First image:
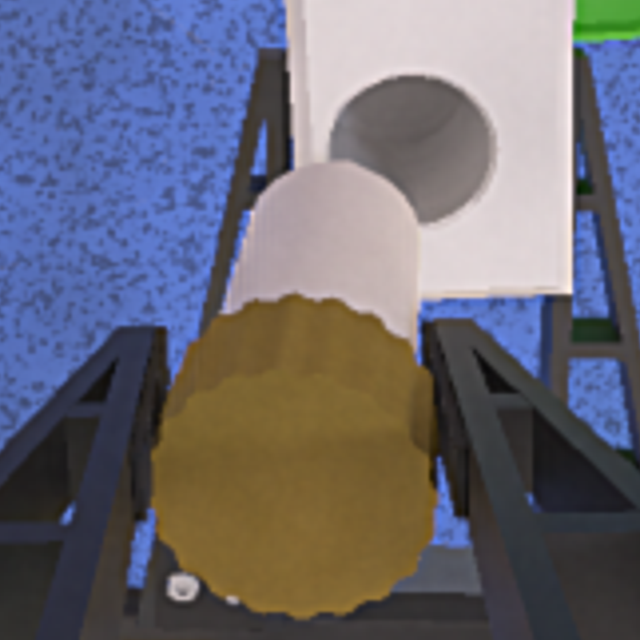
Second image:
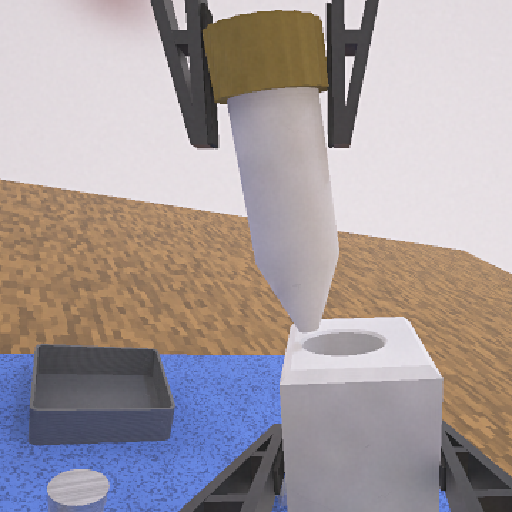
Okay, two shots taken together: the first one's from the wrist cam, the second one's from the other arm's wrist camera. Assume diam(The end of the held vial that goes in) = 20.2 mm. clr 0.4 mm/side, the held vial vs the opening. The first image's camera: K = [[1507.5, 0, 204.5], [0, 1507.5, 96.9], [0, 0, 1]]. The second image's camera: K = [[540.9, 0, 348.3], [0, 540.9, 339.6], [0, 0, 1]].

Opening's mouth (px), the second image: (343, 341)
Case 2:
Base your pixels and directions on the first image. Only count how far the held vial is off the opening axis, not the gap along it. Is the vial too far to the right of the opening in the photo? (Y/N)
N
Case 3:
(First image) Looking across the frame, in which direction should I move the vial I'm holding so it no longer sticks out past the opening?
To the right.
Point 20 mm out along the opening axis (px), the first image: (422, 218)
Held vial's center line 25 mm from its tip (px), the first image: (328, 270)
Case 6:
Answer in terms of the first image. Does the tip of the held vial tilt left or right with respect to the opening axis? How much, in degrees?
6° right
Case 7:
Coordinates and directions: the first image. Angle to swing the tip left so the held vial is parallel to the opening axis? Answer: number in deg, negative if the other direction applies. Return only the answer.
6
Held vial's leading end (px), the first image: (344, 178)
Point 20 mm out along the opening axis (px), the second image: (341, 263)
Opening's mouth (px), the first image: (409, 154)
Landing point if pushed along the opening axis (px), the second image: (309, 344)
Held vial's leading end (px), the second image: (308, 329)
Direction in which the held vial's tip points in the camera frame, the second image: [0.12, 0.94, 0.32]
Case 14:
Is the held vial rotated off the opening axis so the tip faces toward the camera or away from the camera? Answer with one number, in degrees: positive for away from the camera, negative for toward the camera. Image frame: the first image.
0
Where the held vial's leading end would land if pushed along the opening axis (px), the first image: (343, 167)
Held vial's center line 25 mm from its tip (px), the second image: (293, 228)
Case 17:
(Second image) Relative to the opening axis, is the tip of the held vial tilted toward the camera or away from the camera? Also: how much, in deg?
1° away
